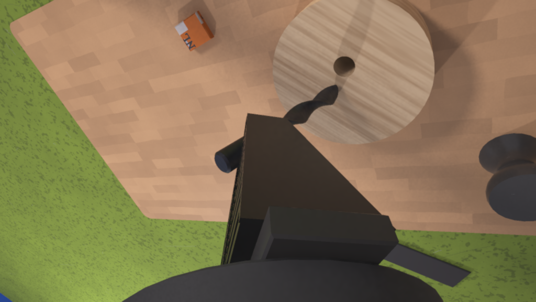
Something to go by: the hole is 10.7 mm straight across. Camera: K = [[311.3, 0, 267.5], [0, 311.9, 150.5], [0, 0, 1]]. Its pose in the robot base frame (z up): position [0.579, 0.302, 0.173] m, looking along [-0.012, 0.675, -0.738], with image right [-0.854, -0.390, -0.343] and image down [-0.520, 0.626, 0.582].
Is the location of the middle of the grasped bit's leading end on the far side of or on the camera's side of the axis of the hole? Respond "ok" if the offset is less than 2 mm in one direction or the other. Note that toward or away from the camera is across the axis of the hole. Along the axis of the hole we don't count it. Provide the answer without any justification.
far side
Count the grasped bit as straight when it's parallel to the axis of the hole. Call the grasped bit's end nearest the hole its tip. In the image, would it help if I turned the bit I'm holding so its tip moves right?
No
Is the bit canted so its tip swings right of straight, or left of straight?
Right
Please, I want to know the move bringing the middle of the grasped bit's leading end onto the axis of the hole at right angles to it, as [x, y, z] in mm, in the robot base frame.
[3.5, -13.6, 0.0]
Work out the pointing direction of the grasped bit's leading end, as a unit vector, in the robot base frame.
[-0.35, -0.15, -0.92]
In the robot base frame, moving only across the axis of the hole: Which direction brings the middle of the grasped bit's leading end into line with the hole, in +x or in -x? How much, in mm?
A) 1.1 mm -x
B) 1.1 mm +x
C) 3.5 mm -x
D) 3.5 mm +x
D
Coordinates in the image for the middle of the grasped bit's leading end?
[334, 92]
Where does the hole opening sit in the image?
[344, 66]
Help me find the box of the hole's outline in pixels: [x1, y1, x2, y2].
[333, 56, 355, 76]
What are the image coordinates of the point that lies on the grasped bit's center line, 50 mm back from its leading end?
[270, 132]
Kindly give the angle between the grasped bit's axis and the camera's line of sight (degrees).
39°
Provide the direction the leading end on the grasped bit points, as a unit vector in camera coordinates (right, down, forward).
[0.67, -0.45, 0.58]
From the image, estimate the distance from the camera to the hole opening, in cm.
16.5 cm
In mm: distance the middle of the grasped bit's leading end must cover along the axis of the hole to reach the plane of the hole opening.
1.9 mm
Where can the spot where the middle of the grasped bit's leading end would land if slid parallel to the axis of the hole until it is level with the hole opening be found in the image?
[335, 91]
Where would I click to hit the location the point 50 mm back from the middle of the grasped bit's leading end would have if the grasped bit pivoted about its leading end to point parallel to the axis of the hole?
[311, 147]
